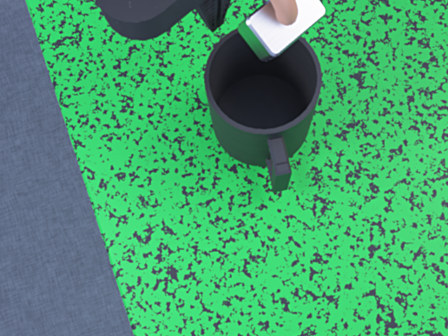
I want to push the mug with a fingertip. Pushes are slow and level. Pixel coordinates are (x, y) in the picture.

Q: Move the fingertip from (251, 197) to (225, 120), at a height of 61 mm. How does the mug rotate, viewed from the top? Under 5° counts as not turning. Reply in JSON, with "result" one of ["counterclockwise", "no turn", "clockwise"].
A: {"result": "clockwise"}
